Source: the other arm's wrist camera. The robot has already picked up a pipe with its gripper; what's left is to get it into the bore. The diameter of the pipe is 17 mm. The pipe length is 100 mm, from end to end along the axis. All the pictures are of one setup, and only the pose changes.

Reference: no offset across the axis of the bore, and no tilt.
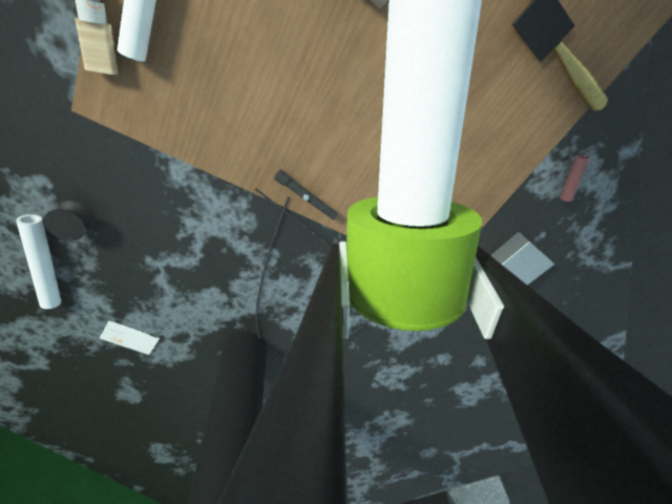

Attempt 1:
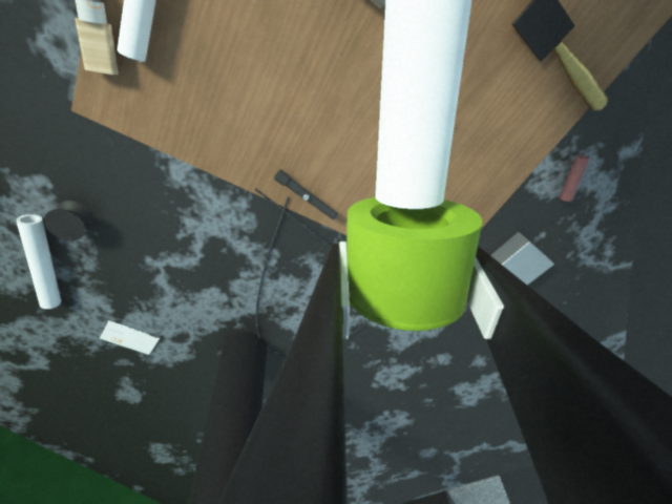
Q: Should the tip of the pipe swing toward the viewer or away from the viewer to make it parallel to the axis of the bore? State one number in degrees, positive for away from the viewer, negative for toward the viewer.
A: 0.0
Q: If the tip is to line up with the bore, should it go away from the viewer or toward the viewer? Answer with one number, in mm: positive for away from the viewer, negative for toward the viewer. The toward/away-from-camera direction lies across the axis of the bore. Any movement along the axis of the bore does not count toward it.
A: -6
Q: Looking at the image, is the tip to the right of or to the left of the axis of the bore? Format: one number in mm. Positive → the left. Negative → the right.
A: 1
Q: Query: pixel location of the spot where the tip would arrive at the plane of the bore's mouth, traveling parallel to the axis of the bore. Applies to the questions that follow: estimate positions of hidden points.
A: (408, 206)
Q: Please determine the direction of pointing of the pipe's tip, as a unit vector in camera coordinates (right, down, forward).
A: [0.00, 0.90, 0.44]

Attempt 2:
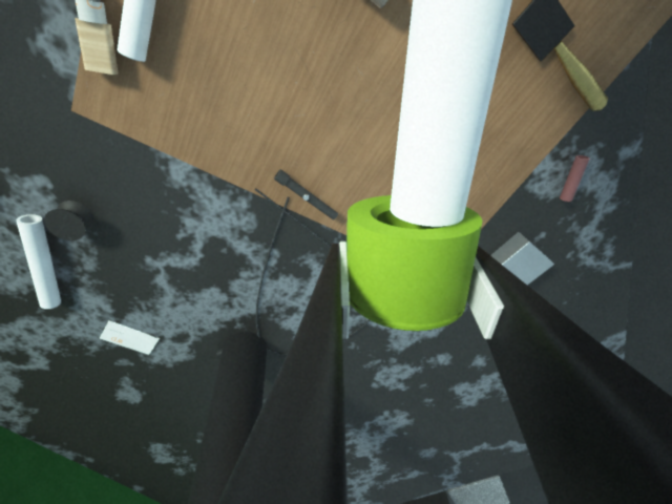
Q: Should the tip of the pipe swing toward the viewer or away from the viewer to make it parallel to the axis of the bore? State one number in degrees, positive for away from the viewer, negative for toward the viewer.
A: -3.0
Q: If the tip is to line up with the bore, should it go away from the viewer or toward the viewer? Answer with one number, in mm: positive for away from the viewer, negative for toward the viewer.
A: 1
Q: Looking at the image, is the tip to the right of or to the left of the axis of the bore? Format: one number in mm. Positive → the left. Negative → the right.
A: -3
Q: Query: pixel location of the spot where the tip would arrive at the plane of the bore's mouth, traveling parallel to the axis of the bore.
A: (425, 216)
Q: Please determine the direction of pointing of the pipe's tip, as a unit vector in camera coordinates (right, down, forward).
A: [-0.02, 0.87, 0.49]
